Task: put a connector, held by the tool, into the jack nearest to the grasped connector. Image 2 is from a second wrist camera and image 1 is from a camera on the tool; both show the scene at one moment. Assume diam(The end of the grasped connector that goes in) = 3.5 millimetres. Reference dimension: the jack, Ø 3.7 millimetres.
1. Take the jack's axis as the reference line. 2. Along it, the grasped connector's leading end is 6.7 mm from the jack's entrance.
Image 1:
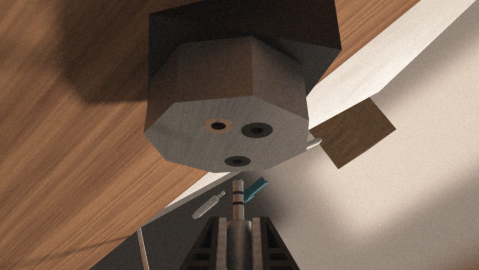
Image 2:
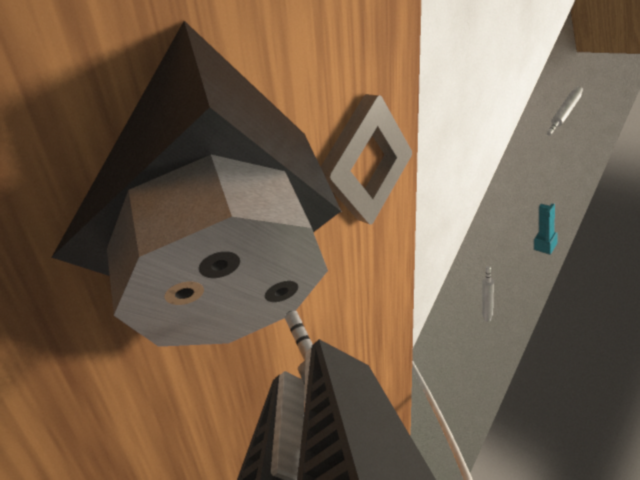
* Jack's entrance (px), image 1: (237, 161)
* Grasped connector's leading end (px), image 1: (237, 179)
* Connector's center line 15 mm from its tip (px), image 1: (238, 225)
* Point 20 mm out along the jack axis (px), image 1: (238, 219)
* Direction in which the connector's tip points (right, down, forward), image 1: [-0.02, -0.92, 0.40]
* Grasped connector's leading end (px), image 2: (289, 313)
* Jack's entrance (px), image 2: (281, 291)
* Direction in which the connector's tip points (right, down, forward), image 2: [-0.42, -0.74, 0.52]
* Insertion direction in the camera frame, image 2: [-0.35, -0.74, 0.58]
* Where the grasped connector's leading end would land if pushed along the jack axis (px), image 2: (281, 291)
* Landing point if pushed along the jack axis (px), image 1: (237, 161)

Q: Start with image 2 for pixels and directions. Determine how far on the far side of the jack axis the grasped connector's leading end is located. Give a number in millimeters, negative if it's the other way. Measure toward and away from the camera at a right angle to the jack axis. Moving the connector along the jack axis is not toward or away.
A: 0

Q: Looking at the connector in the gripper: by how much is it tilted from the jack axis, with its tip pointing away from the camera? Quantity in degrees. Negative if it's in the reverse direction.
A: -3

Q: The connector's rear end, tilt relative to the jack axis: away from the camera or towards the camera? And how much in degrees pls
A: 3° away

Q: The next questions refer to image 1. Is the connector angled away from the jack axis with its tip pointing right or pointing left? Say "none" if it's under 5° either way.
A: none
